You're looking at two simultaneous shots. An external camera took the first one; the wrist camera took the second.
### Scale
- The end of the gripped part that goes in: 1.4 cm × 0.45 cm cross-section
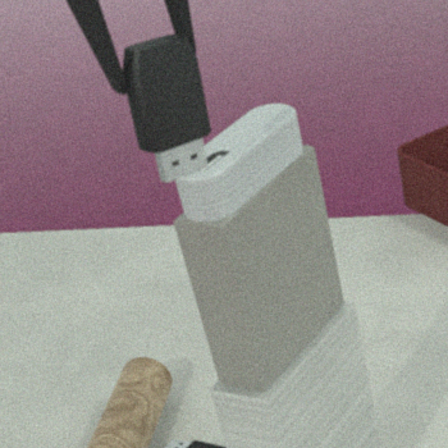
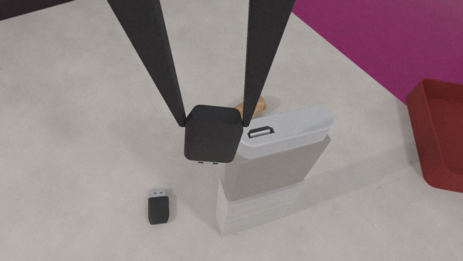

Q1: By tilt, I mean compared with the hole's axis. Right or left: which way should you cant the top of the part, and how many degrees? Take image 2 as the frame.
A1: Left, 4 degrees
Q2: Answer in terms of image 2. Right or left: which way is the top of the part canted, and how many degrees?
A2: Right, 4 degrees
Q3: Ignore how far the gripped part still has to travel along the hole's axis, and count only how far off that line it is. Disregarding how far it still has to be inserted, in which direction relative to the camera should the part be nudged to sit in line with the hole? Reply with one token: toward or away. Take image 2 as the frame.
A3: away
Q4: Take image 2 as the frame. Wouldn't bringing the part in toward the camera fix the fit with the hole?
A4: No
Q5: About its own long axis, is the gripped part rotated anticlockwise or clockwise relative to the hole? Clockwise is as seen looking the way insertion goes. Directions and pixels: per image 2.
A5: Clockwise
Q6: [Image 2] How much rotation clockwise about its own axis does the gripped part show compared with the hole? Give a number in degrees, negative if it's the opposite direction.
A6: 18
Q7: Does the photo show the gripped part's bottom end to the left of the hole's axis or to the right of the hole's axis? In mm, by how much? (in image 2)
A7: 22 mm left
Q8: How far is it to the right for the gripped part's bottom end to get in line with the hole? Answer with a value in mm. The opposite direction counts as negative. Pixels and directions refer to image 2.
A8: 22
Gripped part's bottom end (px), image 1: (182, 173)
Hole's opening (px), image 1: (210, 160)
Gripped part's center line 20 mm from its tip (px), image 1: (167, 100)
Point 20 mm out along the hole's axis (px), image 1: (194, 97)
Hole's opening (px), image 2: (260, 131)
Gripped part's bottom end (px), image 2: (207, 163)
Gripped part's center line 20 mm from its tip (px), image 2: (212, 138)
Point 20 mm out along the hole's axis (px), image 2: (267, 108)
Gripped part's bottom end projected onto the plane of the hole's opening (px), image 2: (207, 175)
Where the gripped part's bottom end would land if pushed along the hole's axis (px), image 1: (194, 217)
